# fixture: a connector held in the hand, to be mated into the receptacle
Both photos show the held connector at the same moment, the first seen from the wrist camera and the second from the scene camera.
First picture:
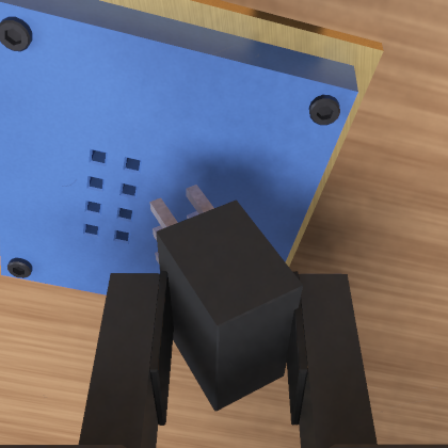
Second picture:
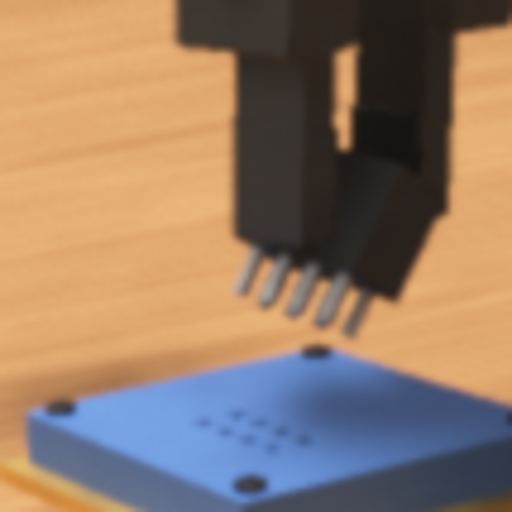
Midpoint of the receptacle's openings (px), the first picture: (110, 199)
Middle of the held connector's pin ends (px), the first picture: (176, 235)
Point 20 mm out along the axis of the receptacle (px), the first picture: (92, 257)
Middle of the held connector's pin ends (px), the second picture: (292, 315)
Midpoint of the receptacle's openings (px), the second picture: (255, 430)
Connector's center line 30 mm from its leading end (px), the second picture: (356, 179)
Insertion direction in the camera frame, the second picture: [0.08, 0.93, 0.34]
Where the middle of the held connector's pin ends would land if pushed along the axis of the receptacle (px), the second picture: (295, 403)
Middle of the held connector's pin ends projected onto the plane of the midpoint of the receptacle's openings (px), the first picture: (185, 182)

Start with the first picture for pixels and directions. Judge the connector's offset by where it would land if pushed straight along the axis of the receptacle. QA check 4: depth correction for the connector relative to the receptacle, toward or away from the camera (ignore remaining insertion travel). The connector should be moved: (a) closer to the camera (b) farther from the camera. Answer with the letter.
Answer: b

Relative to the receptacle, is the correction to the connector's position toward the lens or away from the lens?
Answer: Away from the lens

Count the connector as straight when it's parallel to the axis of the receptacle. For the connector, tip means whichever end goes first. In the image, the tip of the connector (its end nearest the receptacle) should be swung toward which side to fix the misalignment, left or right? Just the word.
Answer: right

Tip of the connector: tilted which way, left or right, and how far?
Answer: 34° to the left

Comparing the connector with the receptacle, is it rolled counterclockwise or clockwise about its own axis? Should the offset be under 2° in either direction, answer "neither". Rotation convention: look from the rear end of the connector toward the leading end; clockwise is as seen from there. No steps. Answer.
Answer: Counterclockwise

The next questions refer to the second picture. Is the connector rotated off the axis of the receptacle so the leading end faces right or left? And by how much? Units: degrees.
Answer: Left, 27°

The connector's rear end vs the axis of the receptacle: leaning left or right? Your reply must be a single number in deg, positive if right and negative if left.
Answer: 27
